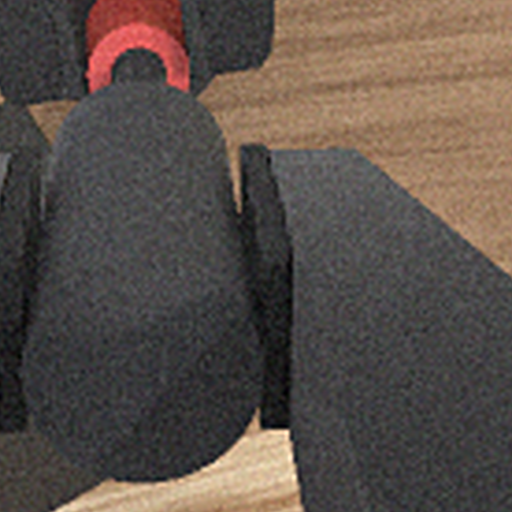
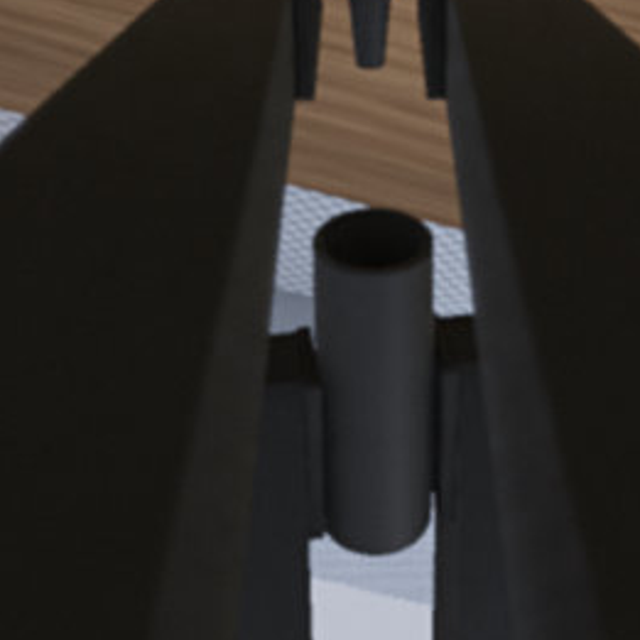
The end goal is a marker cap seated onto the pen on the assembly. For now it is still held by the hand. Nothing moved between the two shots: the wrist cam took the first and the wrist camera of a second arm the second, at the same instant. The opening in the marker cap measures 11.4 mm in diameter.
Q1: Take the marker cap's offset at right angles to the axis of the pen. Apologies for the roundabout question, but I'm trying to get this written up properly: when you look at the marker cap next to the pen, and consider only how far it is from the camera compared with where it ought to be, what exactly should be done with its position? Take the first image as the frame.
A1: Move it farther from the camera

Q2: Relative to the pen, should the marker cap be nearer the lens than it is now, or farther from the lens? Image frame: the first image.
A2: Farther

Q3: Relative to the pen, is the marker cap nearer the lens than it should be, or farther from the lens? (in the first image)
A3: Nearer
